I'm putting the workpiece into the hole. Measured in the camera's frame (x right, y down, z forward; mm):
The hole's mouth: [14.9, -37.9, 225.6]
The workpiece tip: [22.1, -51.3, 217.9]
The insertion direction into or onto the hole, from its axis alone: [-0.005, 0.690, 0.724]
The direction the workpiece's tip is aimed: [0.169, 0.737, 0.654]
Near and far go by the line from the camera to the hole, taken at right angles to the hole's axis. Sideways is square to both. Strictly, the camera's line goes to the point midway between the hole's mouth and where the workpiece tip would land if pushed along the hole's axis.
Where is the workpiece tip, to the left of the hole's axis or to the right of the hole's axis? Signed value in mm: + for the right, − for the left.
6.6

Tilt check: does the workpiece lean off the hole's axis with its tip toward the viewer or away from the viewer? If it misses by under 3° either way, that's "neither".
Toward

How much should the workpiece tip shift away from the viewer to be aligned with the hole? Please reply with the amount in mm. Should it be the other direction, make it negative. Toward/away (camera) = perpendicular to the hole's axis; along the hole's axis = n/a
-5.2

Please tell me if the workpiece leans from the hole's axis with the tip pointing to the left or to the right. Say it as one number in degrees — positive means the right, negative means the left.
10
